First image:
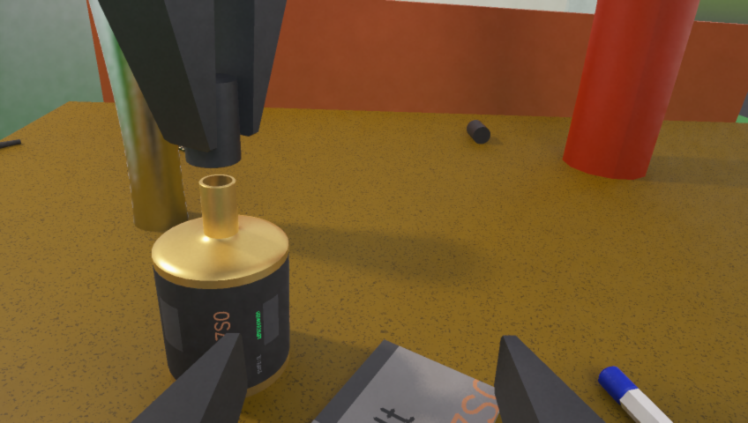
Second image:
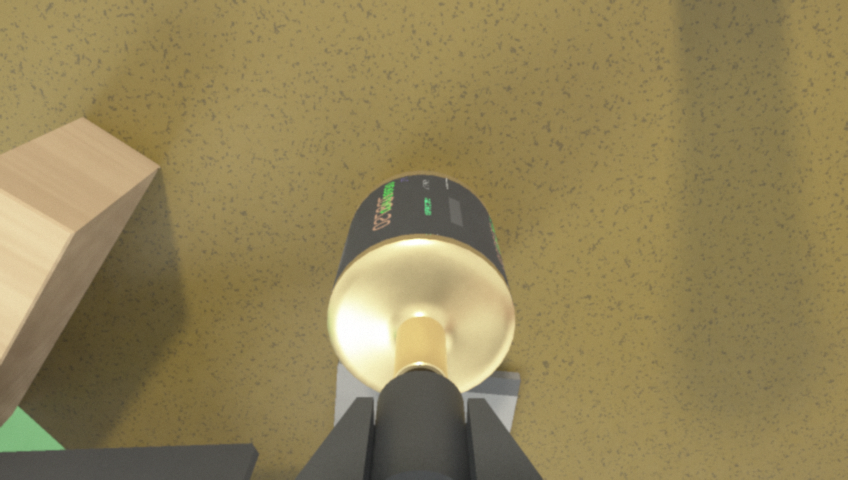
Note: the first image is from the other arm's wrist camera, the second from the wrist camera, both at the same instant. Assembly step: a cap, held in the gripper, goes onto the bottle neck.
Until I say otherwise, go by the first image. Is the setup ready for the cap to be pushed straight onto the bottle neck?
Yes. It's lined up and straight, so slide it straight on.
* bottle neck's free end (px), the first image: [217, 180]
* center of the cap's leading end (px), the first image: [214, 159]
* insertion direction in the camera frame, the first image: [-0.07, 0.90, 0.43]
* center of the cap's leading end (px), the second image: [420, 405]
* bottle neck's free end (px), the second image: [420, 386]
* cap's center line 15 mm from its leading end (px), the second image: [420, 463]
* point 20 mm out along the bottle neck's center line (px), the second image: [419, 458]
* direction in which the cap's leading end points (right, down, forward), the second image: [0.00, -0.41, 0.91]
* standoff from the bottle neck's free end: 7 mm
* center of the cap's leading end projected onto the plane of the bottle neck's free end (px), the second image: [420, 383]
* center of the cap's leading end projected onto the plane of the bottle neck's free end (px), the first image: [215, 180]
